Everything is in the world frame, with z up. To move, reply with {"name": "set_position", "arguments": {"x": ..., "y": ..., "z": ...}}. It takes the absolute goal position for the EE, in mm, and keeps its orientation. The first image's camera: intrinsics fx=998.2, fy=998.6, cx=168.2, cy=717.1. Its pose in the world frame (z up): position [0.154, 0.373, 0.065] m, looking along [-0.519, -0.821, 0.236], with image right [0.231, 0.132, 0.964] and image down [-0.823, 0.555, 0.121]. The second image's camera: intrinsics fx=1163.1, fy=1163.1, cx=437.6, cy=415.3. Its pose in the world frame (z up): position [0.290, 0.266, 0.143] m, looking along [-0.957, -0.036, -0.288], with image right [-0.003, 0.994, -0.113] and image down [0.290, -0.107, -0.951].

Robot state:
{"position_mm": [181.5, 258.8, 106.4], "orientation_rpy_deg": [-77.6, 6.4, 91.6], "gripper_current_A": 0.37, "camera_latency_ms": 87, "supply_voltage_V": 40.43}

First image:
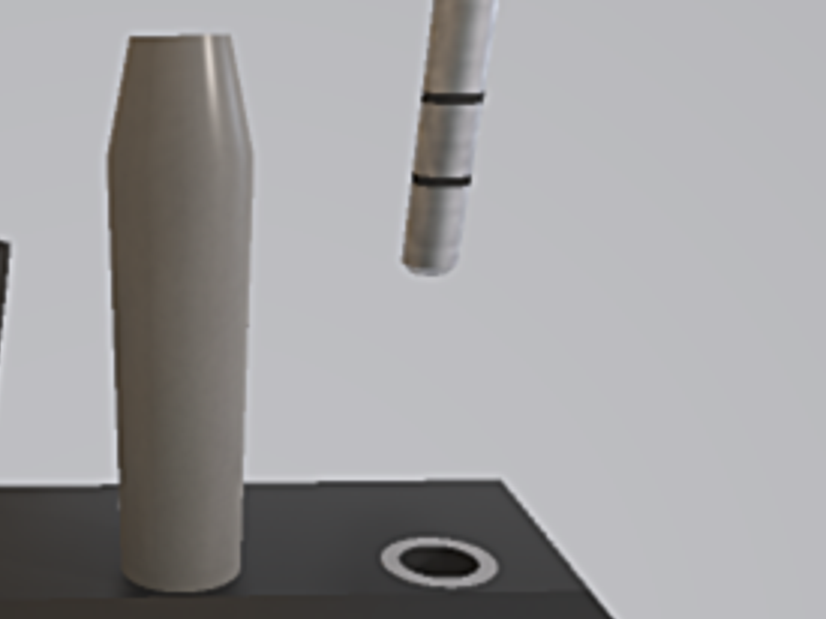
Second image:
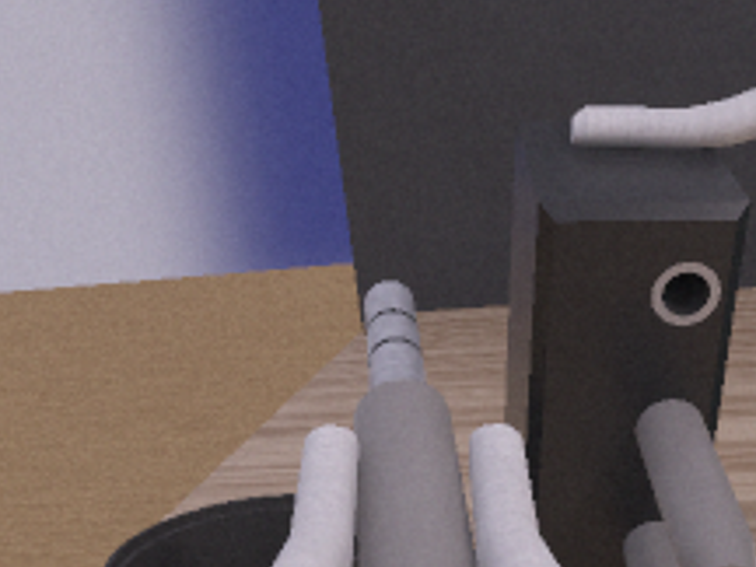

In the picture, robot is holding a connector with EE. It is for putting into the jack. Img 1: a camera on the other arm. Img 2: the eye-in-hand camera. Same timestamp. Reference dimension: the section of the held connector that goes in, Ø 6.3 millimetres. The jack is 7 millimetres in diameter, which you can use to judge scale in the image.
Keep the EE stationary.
{"name": "set_position", "arguments": {"x": 181.5, "y": 258.8, "z": 106.4}}
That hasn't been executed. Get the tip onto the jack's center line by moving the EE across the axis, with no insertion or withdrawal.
{"name": "set_position", "arguments": {"x": 178.7, "y": 300.2, "z": 95.2}}
